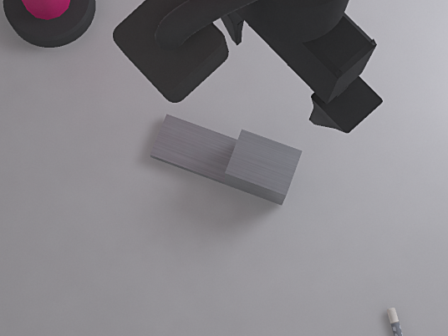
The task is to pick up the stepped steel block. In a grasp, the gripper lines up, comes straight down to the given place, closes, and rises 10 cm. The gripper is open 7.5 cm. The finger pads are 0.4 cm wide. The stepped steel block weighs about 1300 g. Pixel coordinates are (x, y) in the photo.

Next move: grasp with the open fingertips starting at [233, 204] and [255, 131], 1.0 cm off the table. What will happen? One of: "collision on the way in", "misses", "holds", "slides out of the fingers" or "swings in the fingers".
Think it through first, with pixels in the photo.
Way in: clear.
The fingers overlap it by 4.1 cm from their tips.
Width at the pads: 4.4 cm
Once gripped, the pads press on it head-on.
Weight: about 1300 g
Center of mass: [248, 164], 0.2 cm horizontally from the middle of where it's gripped
The pads can hold that.
Answer: holds
